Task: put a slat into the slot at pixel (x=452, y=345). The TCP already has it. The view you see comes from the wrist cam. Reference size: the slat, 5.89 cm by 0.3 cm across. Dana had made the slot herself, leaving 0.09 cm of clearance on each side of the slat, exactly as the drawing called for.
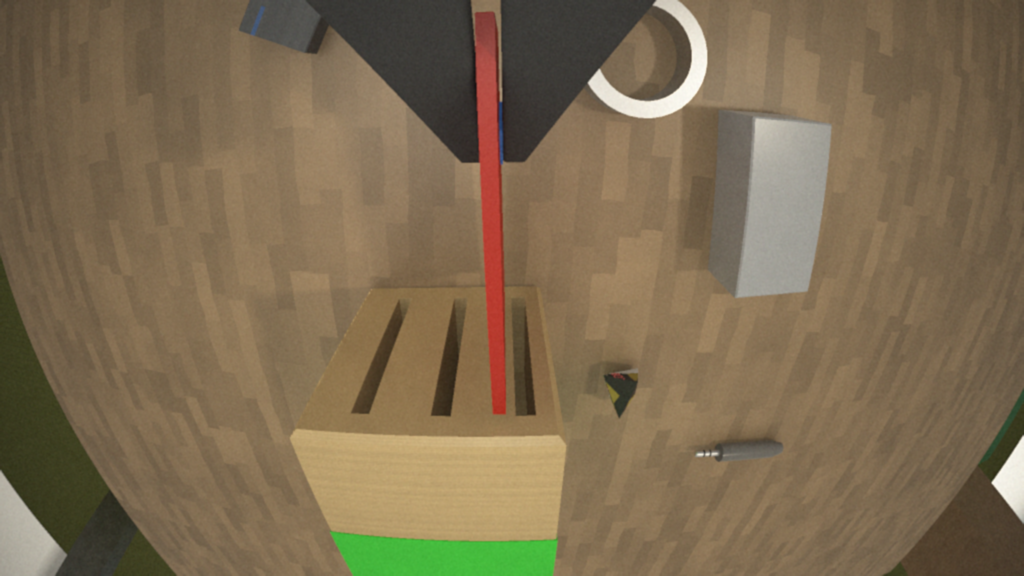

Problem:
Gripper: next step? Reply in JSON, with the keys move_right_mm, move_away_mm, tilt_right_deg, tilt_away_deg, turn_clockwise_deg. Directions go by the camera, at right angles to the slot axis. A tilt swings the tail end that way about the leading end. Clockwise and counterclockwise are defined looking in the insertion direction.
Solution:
{"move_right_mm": -13.3, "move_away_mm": 3.8, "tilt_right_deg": 1, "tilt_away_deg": 4, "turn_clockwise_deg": 0}
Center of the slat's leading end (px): [499, 337]
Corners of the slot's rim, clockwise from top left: [454, 297], [468, 297], [450, 416], [430, 416]
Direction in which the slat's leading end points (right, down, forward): [0.02, 0.87, 0.49]
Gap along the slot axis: 4.0 mm
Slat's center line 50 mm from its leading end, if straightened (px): [496, 152]
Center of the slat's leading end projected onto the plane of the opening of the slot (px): [500, 350]
